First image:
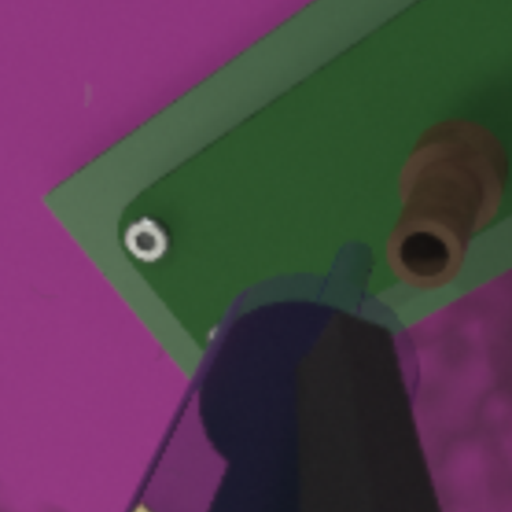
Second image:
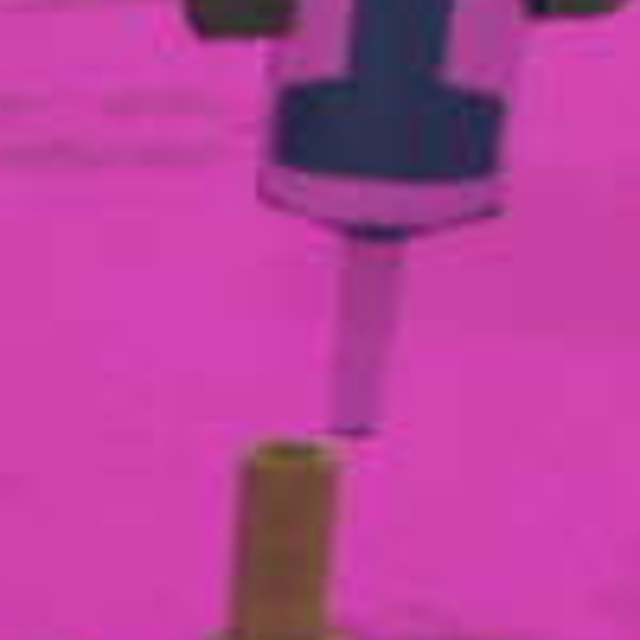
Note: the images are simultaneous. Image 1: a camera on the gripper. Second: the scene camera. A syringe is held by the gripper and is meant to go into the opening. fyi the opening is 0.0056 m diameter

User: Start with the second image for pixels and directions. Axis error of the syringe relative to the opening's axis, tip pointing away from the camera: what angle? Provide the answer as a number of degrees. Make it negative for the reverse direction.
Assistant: -4
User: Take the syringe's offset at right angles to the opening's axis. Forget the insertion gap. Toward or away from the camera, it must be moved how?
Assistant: Away from the camera
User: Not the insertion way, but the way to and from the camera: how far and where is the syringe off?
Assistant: 4.9 mm too close to the camera
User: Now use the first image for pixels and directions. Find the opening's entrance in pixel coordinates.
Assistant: (424, 254)
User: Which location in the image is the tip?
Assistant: (356, 256)
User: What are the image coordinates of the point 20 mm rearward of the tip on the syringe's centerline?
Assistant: (316, 363)
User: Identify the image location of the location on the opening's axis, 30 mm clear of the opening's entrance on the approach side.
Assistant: (367, 399)
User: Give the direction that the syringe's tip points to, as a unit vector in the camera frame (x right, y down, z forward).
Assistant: [0.22, -0.43, 0.87]
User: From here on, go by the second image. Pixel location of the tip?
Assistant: (352, 432)
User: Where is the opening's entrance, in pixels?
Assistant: (290, 451)
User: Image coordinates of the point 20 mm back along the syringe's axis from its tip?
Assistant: (379, 201)
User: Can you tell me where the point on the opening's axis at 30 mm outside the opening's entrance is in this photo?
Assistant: (316, 112)
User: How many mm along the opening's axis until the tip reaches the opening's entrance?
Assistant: 3.4 mm
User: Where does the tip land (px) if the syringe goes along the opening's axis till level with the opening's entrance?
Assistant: (349, 469)
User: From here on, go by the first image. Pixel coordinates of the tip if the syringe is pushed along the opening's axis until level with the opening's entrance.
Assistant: (362, 243)
